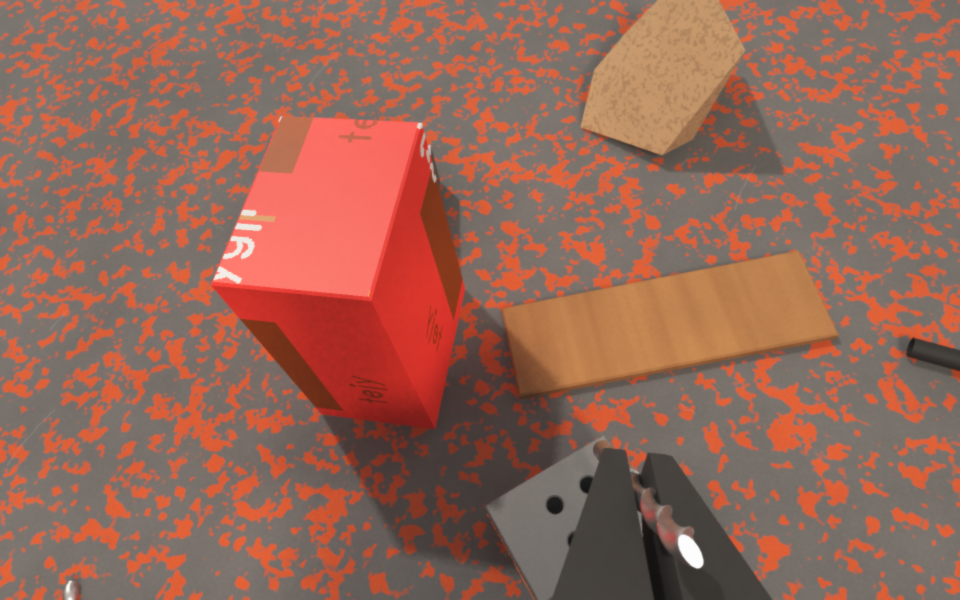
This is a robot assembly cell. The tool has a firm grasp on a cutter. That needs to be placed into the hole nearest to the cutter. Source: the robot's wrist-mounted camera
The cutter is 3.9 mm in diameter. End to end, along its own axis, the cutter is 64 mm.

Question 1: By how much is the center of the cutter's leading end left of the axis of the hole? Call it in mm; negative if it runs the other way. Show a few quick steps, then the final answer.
Leading end at [602, 449], hole at [588, 484]
Gap along the axis ≈ 37.6 mm
Pushed straight in, it lands at [588, 484]
Its miss has a component of 0.2 px right
Scale that way ≈ 4.1 px/mm
Offset = 0.2 / 4.1 = 0.0 mm
So: 0.0

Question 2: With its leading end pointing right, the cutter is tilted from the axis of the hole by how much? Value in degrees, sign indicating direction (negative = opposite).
-2

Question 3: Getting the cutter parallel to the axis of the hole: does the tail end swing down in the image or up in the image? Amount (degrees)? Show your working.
Leading end at [602, 449]
50 mm back along its center line: [661, 517]
If it were straight, that would be at [636, 364]
The difference has a component of 147.2 px down in the image
At about 7.61 px/mm, that's 147.2 / 7.61 = 19.3 mm
Its tail end leans asin(19.3 / 50) = 23° that way, so its leading end points up in the image
So: up, 23 deg

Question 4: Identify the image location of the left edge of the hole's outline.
[579, 485]

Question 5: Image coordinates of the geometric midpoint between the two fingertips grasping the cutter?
[632, 462]

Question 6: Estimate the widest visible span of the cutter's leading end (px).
20 px

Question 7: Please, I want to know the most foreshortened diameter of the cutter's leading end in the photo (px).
20 px

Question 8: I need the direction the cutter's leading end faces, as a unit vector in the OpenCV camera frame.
[0.02, 0.04, 1.00]

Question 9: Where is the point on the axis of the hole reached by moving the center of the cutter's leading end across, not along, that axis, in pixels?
[602, 449]
